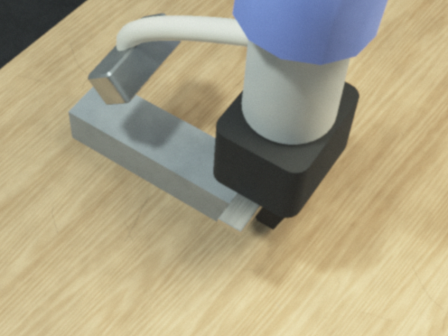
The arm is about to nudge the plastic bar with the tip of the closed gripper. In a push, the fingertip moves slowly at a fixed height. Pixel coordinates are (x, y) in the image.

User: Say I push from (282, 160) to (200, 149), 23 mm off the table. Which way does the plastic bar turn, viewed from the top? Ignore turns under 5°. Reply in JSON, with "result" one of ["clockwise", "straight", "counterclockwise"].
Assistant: {"result": "clockwise"}
